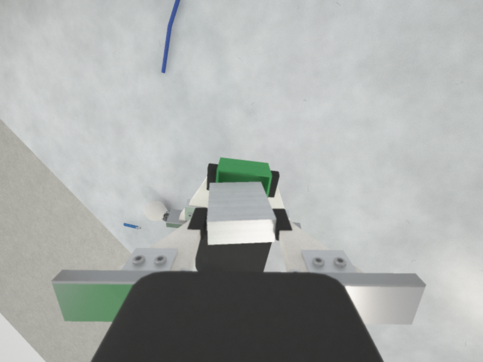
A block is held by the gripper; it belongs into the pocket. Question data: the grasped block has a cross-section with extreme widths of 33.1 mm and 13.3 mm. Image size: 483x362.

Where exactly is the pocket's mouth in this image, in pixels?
(243, 184)
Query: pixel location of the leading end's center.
(235, 191)
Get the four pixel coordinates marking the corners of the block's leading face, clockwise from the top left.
(209, 182), (260, 181), (260, 199), (210, 201)
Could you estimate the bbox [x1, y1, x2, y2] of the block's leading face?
[209, 181, 260, 201]
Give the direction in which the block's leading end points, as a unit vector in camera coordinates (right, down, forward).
[-0.09, -0.39, 0.92]
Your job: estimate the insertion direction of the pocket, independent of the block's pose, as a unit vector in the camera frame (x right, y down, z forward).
[0.00, -0.38, 0.92]
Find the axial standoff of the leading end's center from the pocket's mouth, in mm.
10 mm
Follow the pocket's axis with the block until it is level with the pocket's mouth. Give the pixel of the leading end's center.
(235, 185)
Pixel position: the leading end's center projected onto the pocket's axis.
(243, 190)
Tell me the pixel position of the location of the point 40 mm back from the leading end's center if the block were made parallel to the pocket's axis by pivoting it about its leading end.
(233, 224)
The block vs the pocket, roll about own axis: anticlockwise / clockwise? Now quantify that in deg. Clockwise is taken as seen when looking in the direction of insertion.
anticlockwise, 6.3°
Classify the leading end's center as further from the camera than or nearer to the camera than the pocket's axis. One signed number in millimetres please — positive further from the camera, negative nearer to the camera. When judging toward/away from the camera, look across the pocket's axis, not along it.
1
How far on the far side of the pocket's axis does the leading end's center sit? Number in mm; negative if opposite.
1
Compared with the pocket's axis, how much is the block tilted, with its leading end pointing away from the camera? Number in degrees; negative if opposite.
-0.4
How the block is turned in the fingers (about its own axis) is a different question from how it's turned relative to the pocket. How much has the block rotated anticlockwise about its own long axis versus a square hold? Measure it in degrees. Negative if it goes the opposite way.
0.0
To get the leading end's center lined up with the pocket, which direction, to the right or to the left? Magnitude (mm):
right, 5 mm
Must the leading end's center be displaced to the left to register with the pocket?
no
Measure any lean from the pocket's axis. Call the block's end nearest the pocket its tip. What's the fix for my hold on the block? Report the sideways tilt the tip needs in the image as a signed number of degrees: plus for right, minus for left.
5.3°
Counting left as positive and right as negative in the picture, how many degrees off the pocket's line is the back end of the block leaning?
-5.3°
